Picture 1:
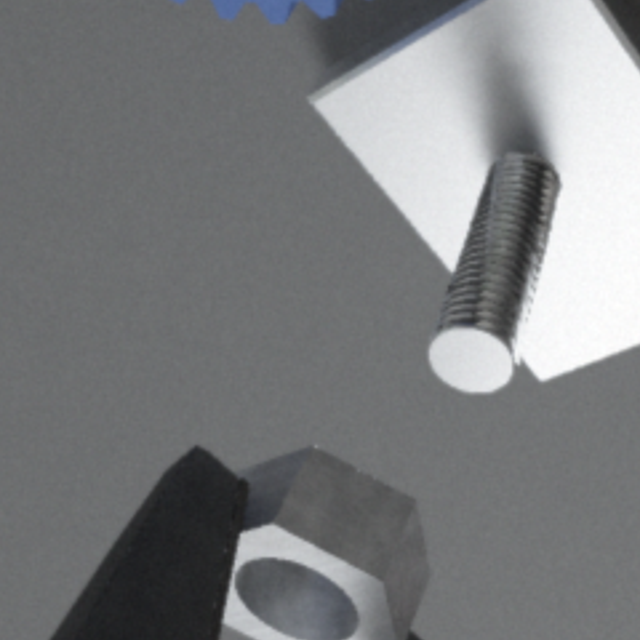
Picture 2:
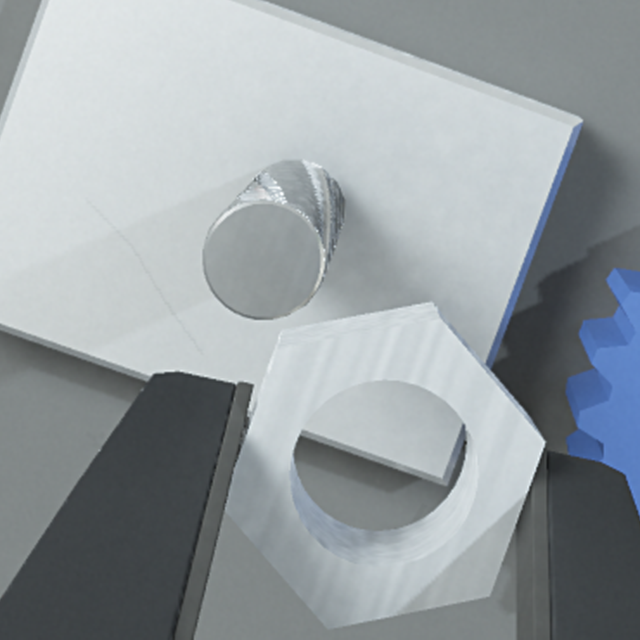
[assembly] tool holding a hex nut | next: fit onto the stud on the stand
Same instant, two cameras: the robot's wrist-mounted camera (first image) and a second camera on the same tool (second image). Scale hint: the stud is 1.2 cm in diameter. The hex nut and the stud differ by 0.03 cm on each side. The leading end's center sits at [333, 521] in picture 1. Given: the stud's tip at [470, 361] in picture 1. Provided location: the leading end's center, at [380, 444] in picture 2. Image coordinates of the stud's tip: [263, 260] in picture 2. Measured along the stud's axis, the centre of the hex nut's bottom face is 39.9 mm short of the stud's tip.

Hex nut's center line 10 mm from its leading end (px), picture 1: [296, 600]
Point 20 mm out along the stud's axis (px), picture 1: [436, 474]
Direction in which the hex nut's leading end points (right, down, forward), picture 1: [0.31, -0.65, 0.70]
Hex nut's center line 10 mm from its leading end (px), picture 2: [384, 473]
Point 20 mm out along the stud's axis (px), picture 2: [241, 296]
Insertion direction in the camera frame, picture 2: [-0.05, -0.07, 1.00]
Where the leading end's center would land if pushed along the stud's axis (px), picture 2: [390, 338]
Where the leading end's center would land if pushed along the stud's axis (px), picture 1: [424, 276]

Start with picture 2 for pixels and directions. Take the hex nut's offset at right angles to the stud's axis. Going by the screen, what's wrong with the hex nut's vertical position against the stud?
It's low

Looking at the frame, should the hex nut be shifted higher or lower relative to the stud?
Higher

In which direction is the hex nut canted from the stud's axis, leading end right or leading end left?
Left

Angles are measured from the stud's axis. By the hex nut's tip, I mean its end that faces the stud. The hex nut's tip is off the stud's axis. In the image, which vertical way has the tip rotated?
Down

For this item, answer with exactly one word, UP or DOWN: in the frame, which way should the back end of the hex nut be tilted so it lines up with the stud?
DOWN
